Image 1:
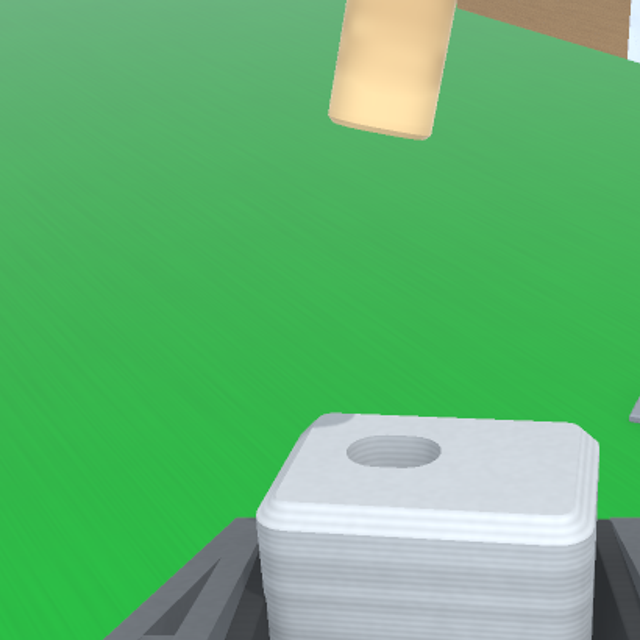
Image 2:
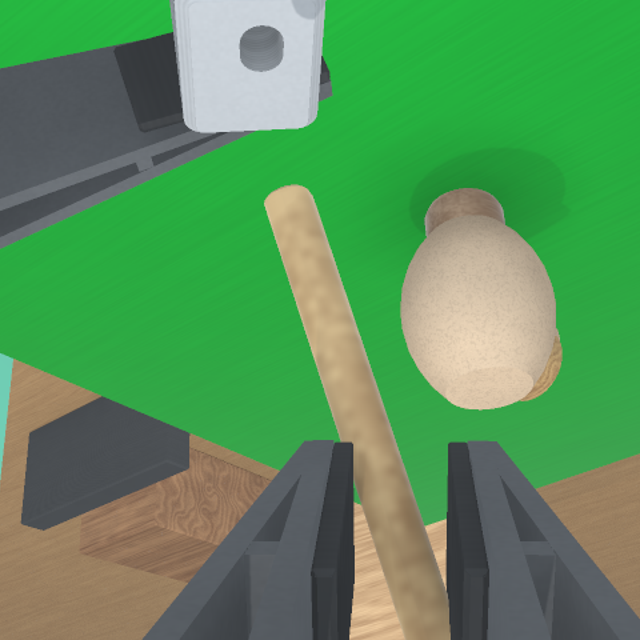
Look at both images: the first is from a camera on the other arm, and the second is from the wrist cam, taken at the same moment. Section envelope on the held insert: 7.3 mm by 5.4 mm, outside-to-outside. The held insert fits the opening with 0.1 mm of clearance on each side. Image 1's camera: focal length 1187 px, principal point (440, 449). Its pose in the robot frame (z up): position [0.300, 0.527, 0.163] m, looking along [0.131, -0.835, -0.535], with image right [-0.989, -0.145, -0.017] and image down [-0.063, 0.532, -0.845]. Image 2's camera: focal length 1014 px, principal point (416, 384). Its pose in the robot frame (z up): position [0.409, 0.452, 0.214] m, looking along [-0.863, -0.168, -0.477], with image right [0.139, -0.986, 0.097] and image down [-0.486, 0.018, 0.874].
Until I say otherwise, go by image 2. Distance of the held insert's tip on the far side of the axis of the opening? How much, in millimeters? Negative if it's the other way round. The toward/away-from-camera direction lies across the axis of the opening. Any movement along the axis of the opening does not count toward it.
0.0
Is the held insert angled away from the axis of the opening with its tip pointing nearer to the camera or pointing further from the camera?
Nearer
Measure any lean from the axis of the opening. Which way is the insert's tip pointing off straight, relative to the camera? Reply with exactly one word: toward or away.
toward
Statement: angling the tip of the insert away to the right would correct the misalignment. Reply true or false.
true
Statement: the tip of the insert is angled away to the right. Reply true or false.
false
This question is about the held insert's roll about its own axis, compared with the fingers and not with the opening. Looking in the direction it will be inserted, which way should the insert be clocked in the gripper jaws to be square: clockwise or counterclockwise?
Clockwise
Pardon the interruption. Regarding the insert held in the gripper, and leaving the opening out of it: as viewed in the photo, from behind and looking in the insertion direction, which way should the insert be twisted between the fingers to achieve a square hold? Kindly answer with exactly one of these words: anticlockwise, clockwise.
clockwise
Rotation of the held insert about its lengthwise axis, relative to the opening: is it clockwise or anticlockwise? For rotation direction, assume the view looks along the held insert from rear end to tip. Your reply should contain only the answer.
Anticlockwise
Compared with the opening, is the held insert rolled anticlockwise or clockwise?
Anticlockwise
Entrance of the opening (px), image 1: (393, 451)
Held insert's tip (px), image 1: (378, 130)
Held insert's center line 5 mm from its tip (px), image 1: (391, 55)
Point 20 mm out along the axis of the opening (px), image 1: (381, 199)
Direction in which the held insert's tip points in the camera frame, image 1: [-0.20, 0.93, 0.32]
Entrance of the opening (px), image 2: (261, 49)
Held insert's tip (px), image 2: (288, 198)
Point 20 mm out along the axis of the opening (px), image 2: (282, 167)
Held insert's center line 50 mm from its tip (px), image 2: (426, 617)
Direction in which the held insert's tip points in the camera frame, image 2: [-0.32, -0.91, 0.26]
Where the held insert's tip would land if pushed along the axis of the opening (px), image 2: (261, 49)
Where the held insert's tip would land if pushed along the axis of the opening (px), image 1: (393, 451)
